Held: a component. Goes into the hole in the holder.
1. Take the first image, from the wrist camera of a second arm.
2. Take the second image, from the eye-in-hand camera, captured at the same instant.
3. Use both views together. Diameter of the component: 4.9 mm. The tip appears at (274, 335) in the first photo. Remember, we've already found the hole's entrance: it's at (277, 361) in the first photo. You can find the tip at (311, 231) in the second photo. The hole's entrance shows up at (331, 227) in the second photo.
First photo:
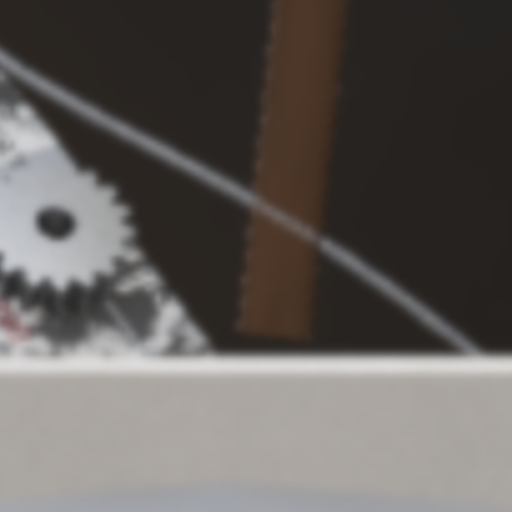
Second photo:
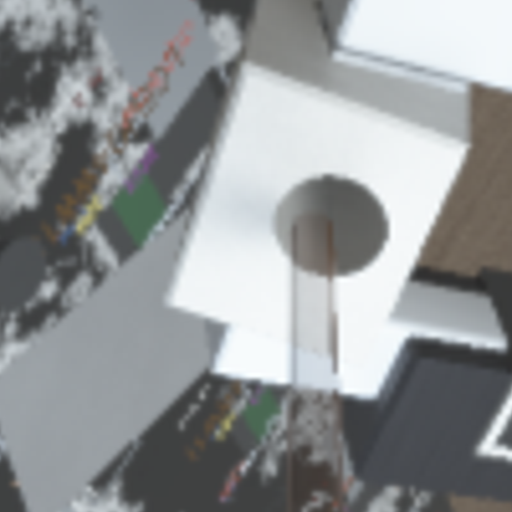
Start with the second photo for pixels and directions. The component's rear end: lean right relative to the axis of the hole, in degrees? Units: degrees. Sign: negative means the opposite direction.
4
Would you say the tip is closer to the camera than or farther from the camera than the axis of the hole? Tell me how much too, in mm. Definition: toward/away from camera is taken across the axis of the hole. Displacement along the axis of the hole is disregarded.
0.3 mm closer
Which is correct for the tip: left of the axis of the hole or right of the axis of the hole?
left
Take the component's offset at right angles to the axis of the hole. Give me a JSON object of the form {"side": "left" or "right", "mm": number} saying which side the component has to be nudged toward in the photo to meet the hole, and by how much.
{"side": "right", "mm": 2.1}
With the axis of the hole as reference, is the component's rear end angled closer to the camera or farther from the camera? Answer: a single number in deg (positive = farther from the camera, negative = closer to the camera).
-6
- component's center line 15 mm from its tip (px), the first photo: (298, 114)
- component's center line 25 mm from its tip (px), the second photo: (313, 342)
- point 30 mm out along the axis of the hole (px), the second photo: (311, 385)
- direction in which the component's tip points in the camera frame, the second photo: [-0.01, -0.62, 0.78]
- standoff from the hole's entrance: 1.8 mm
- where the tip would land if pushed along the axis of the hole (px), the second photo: (313, 223)
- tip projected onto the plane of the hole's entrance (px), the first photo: (274, 362)
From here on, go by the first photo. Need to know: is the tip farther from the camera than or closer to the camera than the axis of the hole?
farther
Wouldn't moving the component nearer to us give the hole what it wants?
Yes
